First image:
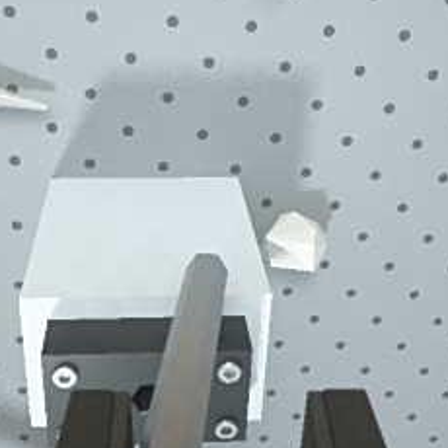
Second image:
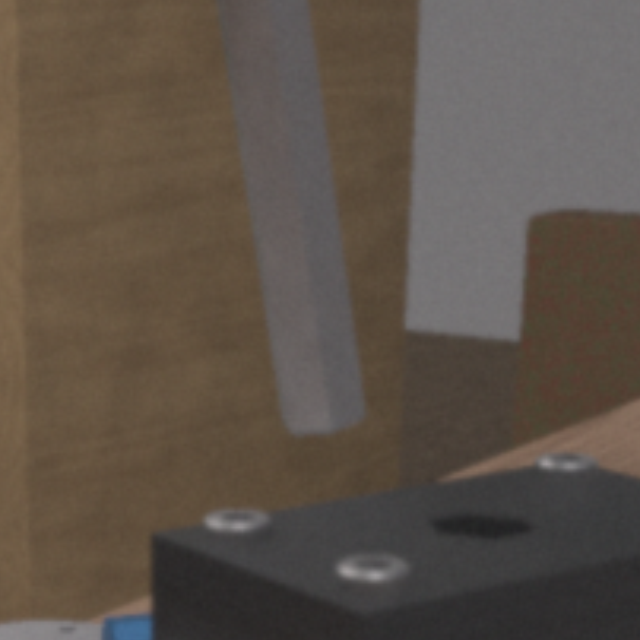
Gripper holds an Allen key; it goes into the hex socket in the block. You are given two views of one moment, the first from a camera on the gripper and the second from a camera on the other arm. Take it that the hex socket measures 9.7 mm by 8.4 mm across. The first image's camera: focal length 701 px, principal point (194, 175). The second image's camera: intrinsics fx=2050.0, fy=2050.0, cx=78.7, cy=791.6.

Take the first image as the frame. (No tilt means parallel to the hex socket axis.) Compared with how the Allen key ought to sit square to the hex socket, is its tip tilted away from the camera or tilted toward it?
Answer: Away from the camera

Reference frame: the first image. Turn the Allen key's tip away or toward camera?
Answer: toward

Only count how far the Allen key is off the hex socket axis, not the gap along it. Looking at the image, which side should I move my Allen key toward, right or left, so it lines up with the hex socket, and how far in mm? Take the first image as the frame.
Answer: Left, 15.4 mm

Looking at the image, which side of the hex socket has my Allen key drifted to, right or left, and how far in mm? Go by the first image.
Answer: Right, 15.4 mm

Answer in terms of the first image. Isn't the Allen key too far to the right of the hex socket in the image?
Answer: Yes

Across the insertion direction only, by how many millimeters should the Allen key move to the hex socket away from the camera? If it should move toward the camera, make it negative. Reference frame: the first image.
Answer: +37.2 mm

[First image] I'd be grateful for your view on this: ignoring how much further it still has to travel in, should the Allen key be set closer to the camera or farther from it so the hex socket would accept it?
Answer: farther

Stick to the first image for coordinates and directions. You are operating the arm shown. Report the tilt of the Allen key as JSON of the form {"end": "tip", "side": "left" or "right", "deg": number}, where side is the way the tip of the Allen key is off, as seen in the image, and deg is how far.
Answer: {"end": "tip", "side": "right", "deg": 11}
